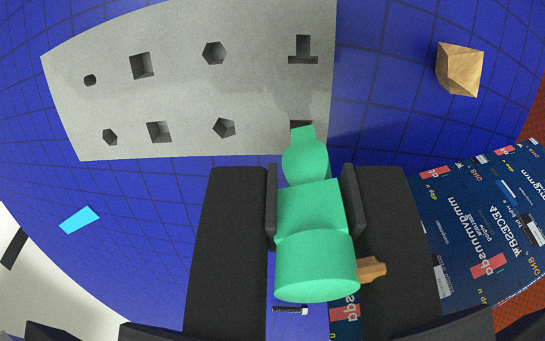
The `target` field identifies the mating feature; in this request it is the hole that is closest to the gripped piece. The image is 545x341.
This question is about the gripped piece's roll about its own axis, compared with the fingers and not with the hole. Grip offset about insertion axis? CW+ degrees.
-15°
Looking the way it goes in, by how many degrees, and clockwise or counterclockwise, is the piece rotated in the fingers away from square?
It's rotated 15° counterclockwise away from square.
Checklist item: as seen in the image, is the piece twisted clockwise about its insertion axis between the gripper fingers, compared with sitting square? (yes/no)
No
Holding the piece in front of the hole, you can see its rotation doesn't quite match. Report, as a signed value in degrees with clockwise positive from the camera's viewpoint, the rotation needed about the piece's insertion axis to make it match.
+15 degrees
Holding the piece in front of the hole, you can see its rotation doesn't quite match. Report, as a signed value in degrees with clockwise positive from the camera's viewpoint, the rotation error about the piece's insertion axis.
-15 degrees
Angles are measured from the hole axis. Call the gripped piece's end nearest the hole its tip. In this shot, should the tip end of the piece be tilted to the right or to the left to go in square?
It should be tilted to the left.
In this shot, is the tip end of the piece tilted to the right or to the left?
It's tilted to the right.
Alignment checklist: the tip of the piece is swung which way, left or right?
right
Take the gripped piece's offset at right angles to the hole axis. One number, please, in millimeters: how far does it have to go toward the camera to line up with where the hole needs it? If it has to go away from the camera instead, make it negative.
-1 mm
